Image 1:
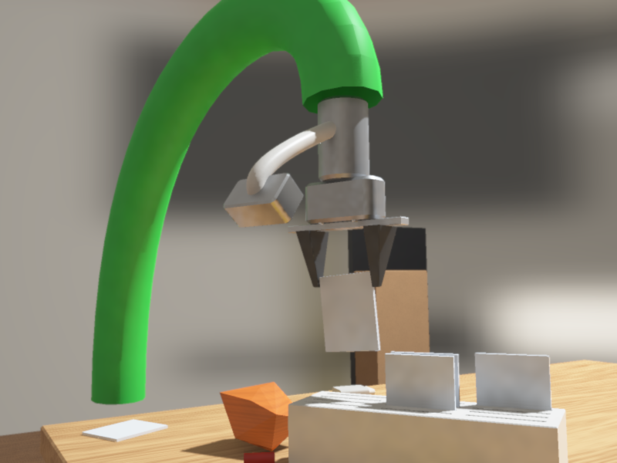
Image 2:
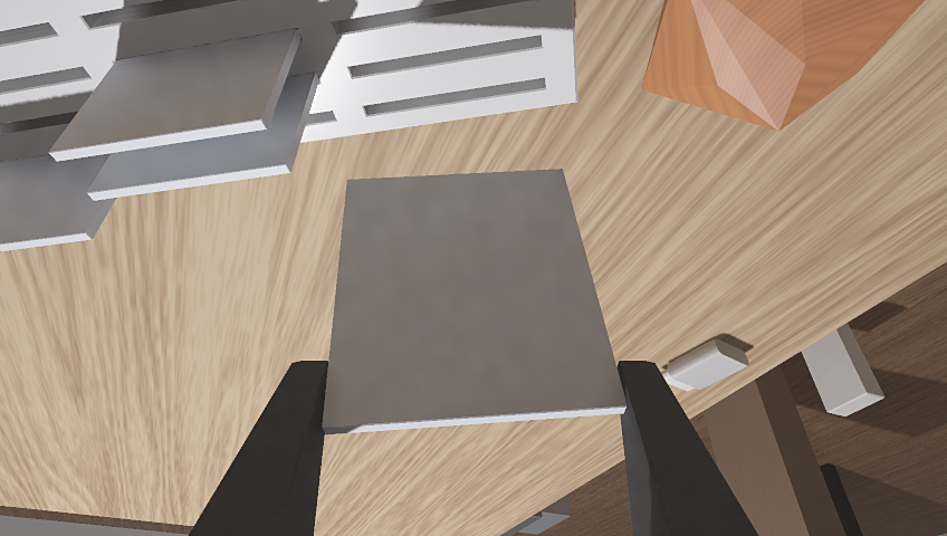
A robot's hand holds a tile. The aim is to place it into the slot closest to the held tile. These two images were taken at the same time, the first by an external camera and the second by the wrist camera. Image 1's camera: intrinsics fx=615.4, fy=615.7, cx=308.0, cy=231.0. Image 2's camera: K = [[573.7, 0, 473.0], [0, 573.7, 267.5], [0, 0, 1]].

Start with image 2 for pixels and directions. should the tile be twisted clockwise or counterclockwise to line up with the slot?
counterclockwise
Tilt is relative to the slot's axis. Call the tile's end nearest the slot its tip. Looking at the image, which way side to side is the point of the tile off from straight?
Left
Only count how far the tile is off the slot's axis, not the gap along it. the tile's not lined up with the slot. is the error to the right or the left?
to the right
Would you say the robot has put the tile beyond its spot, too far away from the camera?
No
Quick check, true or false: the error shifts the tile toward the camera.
True
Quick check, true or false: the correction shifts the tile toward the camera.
False
